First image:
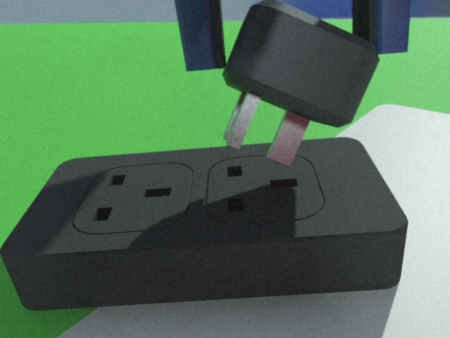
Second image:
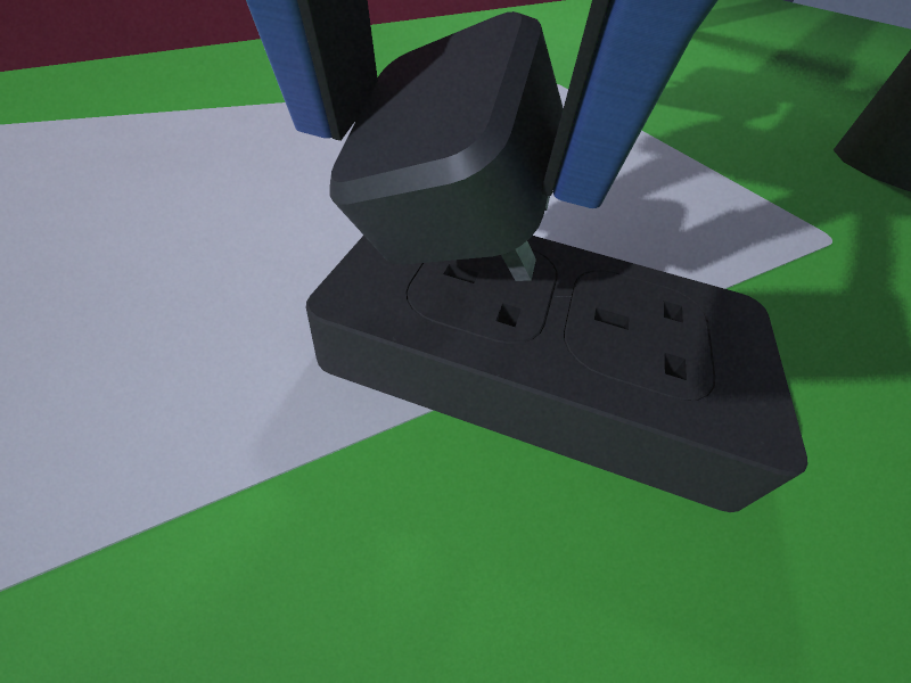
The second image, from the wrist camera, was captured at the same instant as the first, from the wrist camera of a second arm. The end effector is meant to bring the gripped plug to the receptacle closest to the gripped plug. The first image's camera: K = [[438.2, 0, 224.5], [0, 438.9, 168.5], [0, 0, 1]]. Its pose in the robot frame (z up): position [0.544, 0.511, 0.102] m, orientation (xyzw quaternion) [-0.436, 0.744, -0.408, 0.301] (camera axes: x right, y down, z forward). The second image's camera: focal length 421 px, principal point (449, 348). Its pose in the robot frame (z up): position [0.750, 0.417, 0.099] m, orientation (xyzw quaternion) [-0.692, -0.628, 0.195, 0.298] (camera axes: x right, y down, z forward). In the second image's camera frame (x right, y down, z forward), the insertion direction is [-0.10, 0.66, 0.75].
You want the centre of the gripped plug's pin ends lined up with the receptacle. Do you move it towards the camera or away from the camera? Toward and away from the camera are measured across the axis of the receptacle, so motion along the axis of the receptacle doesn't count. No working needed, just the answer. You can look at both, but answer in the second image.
Towards
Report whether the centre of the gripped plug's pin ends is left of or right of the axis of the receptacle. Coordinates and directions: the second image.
Right
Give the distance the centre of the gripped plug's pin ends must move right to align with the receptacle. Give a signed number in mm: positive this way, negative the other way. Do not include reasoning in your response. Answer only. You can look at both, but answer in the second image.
-2
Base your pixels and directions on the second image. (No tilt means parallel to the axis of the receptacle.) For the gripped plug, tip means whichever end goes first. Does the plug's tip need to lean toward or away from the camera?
It needs to lean toward the camera.
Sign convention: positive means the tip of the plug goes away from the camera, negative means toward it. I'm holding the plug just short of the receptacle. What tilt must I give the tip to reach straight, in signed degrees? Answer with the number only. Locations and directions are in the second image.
-18
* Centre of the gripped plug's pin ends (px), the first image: (256, 154)
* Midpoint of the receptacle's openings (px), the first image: (262, 184)
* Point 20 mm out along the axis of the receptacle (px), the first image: (259, 132)
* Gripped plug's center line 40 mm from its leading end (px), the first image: (305, 37)
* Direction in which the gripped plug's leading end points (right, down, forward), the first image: [-0.38, 0.92, 0.14]
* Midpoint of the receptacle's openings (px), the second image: (485, 280)
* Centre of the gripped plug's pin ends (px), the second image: (500, 240)
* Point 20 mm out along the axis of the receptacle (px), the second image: (499, 219)
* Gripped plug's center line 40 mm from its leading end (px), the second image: (428, 106)
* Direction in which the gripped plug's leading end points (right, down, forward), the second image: [0.45, 0.46, 0.77]
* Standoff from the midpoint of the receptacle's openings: 13 mm
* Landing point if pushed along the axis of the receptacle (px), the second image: (492, 278)
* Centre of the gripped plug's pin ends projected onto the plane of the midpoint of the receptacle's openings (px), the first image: (258, 188)
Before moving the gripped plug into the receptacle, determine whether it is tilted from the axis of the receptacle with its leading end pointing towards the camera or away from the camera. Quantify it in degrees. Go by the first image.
Towards, 23°
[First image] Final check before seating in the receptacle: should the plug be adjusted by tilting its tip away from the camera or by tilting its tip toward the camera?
It should be adjusted by tilting its tip 23° away from the camera.
